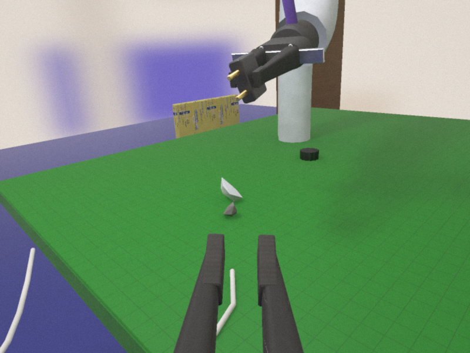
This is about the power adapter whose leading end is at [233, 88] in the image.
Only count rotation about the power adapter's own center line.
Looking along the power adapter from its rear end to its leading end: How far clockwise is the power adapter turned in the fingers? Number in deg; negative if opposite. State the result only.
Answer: 16
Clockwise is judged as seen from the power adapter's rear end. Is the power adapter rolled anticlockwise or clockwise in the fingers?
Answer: clockwise
